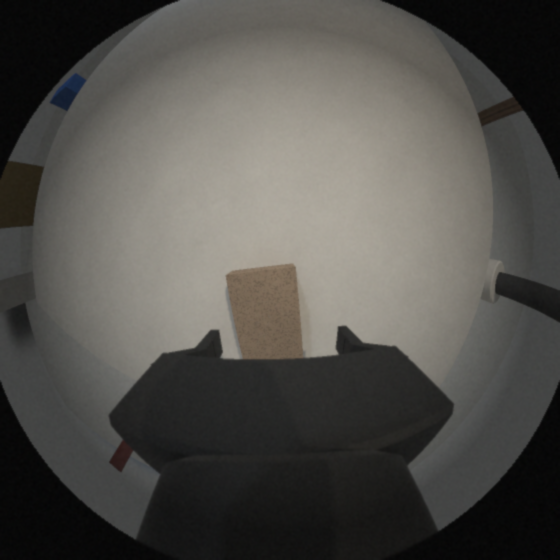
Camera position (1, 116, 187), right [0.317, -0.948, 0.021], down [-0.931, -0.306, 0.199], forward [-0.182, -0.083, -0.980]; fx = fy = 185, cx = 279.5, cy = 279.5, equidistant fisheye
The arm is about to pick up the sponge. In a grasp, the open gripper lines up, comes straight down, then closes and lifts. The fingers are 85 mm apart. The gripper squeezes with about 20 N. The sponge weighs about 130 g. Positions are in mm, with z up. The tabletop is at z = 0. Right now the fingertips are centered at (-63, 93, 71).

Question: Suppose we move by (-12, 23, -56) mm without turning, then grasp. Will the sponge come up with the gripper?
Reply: No.

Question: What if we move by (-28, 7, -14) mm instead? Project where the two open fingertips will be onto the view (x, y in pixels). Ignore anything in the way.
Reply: (212, 355) and (310, 355)

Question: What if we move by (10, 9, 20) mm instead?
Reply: (202, 339) and (339, 336)
